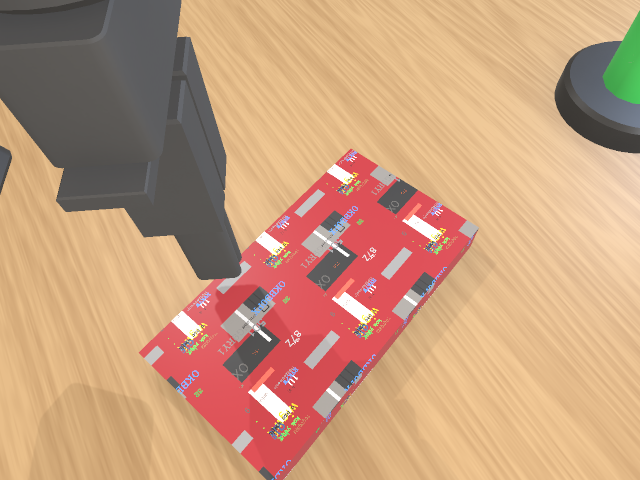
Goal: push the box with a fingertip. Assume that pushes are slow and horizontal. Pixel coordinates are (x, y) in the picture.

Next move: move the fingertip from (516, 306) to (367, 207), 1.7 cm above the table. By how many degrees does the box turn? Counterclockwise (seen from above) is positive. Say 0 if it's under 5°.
33
